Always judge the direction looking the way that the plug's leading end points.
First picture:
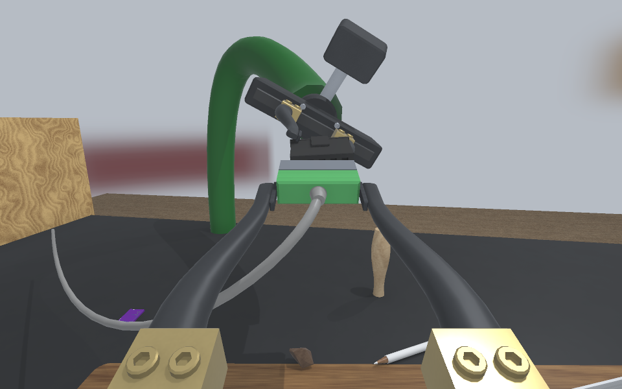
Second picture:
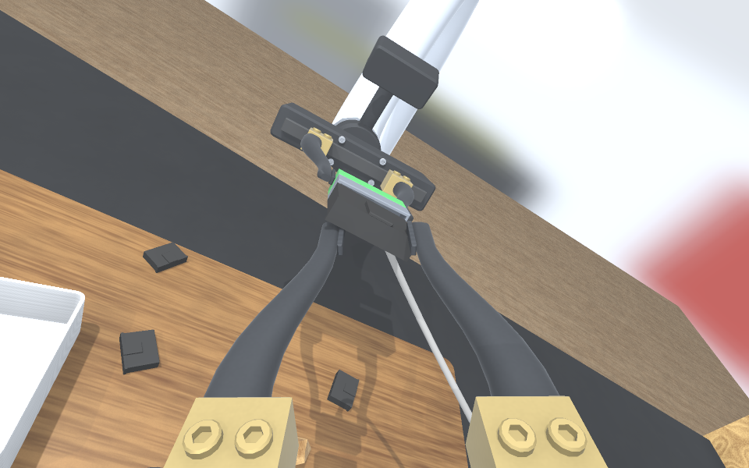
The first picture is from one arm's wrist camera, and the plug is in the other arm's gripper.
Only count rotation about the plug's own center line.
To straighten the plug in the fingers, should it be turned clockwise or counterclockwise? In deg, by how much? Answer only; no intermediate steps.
counterclockwise, 31°

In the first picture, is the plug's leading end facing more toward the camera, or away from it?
toward

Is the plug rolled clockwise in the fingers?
yes
